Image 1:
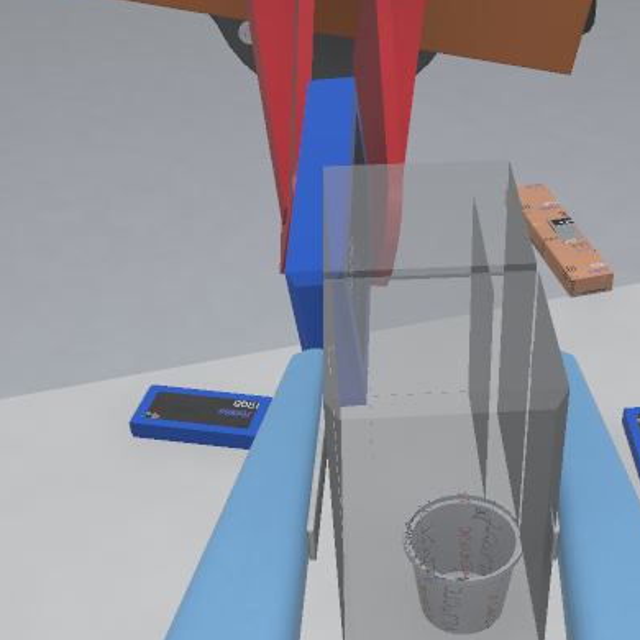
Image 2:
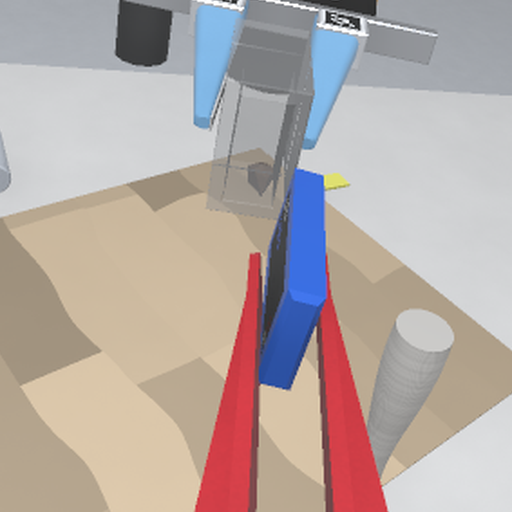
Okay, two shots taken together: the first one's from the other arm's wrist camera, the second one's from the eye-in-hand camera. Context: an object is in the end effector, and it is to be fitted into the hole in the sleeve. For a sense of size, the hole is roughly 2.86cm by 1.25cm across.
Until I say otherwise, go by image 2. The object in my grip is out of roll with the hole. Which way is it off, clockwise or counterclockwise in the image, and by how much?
Clockwise, by 5°.
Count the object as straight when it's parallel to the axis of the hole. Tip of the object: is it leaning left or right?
Right.
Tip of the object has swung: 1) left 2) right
2
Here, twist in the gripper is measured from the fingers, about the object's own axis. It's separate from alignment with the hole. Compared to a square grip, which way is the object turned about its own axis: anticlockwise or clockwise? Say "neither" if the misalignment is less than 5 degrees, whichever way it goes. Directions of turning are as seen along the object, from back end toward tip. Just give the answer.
clockwise
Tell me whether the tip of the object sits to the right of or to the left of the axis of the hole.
right
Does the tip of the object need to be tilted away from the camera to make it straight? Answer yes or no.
no
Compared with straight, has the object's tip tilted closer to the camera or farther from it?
Farther from the camera.
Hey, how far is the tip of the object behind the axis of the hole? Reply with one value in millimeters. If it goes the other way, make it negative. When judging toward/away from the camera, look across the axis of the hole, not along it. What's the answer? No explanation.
12
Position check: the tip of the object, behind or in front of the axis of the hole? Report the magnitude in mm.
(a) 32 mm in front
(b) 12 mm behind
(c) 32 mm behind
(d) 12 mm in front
b
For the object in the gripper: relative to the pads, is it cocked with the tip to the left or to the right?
right
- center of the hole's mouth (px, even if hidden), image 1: [417, 299]
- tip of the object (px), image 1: [327, 349]
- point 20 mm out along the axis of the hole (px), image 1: [408, 212]
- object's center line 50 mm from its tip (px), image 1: [342, 142]
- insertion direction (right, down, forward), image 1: [0.07, 0.64, -0.77]
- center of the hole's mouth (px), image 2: [257, 154]
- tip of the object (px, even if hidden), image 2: [295, 209]
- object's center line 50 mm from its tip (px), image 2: [289, 345]
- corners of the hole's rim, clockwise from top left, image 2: [241, 97], [294, 106], [272, 207], [222, 199]
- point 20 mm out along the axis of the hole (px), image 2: [254, 201]
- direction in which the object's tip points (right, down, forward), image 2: [0.04, -0.48, 0.88]
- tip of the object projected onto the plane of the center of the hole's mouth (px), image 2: [295, 198]
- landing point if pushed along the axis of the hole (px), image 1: [327, 373]
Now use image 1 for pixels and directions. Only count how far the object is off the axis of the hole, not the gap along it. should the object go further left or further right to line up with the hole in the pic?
further right
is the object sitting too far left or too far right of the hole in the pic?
too far left
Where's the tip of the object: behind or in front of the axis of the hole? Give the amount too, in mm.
behind, 10 mm
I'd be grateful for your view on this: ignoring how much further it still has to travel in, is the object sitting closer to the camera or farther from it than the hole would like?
farther
